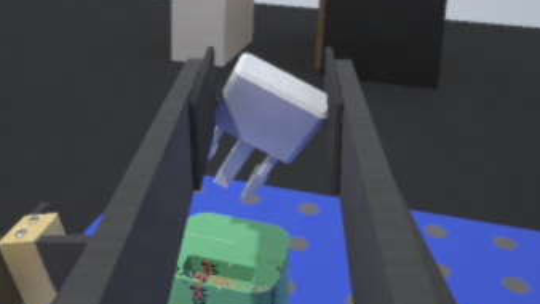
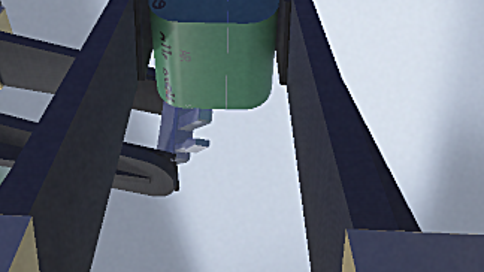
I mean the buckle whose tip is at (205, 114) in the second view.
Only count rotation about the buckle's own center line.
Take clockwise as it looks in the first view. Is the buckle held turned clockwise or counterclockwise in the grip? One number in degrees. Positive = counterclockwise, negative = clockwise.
-17.0

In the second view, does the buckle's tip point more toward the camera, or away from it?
Toward
